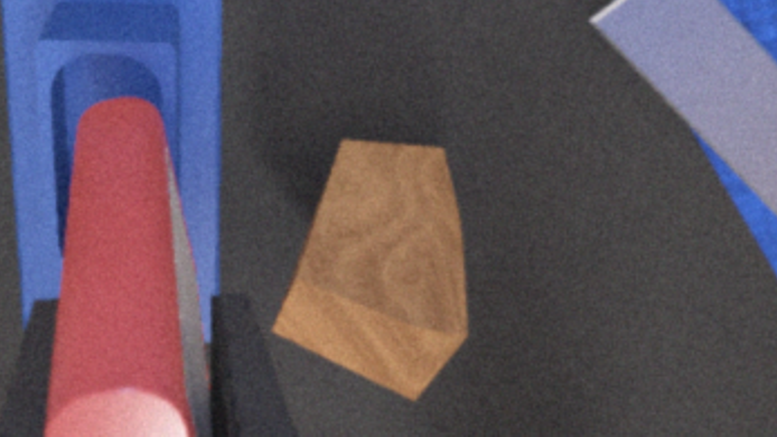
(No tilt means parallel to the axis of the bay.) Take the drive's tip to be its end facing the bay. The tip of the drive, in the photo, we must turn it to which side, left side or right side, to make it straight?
right
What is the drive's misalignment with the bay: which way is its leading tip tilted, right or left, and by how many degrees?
Left, 6.2 degrees
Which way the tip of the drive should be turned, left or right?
It should be turned to the right.
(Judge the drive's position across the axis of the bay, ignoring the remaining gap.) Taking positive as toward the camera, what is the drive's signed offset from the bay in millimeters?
-3.5 mm
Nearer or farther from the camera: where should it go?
nearer
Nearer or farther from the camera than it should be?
farther
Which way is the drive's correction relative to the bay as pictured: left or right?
Left
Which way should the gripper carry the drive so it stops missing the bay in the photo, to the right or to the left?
It should carry it to the left.
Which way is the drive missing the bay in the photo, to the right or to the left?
It's missing it to the right.
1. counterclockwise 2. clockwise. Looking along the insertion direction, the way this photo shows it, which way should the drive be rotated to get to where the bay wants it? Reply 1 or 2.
2
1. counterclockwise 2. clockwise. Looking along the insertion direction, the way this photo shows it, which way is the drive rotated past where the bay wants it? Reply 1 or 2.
1
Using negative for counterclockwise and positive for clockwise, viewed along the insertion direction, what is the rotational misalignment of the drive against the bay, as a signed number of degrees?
-10.6°
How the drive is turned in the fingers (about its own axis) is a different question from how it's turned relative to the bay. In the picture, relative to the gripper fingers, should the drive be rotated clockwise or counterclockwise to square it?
It should be rotated clockwise.
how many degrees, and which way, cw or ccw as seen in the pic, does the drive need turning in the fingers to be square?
10.6° cw
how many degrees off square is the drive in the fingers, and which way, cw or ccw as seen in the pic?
10.6° ccw
